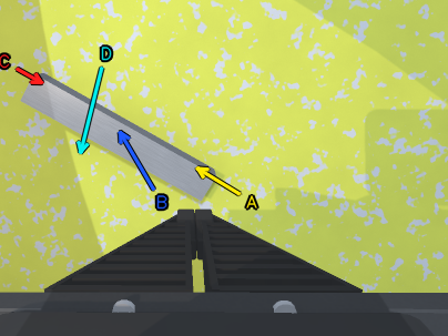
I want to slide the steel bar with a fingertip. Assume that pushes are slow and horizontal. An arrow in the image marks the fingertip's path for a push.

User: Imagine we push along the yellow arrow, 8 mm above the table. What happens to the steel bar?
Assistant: It slides along with almost no turn.
